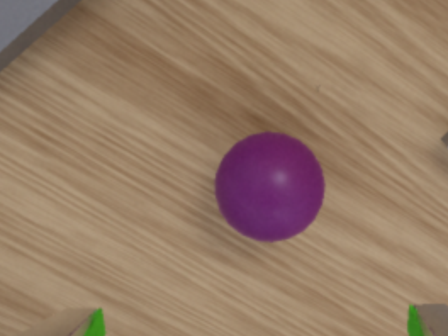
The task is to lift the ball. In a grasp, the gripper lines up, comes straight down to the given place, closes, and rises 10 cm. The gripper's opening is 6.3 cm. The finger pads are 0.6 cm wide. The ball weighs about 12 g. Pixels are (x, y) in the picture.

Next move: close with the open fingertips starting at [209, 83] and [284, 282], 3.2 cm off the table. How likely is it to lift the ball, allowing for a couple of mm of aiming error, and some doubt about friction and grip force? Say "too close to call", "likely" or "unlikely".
unlikely
